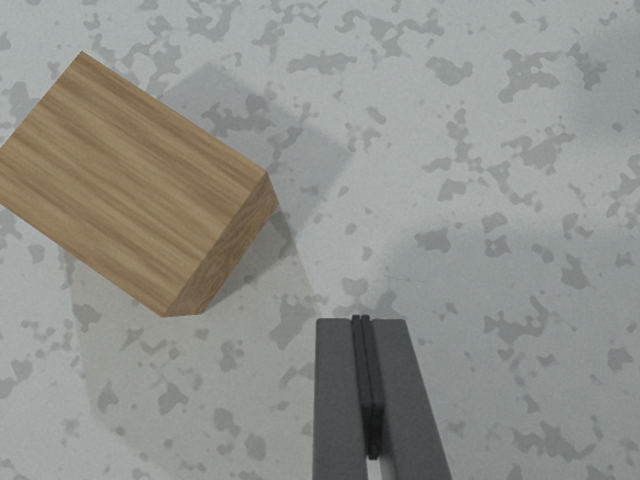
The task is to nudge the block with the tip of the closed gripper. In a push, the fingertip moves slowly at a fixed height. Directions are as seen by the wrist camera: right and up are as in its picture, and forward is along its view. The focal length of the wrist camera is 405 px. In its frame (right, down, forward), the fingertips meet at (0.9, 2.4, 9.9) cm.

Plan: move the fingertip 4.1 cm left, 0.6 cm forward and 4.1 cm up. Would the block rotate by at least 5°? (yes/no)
yes

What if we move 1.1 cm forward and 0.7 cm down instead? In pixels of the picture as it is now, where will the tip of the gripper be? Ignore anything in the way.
(354, 355)
